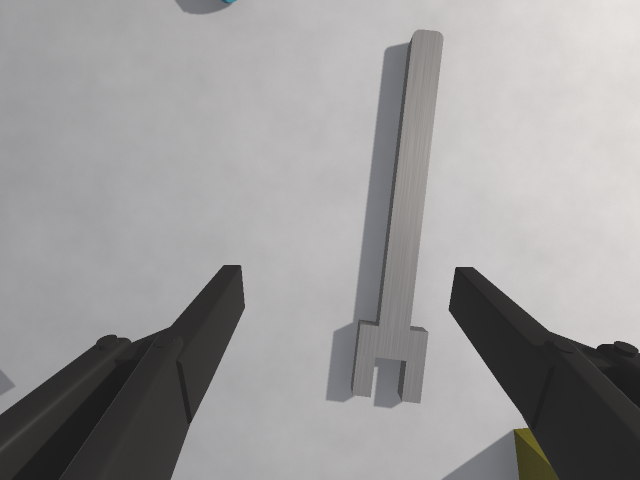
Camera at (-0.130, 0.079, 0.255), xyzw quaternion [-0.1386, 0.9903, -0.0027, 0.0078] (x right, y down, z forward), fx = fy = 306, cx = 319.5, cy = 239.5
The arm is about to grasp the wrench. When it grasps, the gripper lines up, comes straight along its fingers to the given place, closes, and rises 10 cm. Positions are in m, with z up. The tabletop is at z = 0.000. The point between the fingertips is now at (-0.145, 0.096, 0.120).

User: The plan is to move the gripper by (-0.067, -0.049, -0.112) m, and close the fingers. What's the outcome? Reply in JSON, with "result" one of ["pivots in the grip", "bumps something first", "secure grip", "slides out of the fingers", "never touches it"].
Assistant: {"result": "secure grip"}

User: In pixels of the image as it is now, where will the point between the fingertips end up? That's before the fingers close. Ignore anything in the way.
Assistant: (434, 231)

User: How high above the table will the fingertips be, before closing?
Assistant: 0.008 m

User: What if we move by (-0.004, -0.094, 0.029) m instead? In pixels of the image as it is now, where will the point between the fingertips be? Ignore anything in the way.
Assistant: (441, 39)

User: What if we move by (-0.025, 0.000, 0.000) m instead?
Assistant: (402, 304)

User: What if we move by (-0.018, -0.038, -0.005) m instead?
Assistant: (406, 216)

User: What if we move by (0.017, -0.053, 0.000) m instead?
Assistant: (343, 161)

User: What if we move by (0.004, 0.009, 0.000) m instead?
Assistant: (331, 305)

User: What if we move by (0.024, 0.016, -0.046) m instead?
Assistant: (294, 291)

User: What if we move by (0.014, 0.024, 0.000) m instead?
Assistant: (300, 332)

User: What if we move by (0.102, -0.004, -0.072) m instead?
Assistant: (196, 225)
